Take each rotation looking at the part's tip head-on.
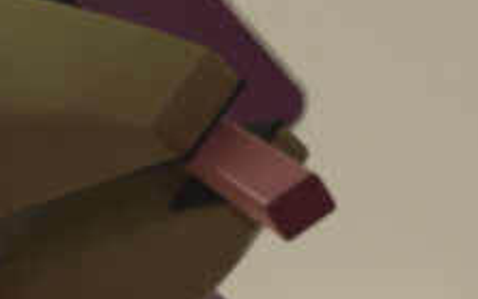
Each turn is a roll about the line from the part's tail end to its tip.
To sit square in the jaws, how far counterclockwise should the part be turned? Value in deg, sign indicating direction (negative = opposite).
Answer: 11.6
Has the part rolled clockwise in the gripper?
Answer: Yes
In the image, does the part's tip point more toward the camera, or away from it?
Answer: Toward
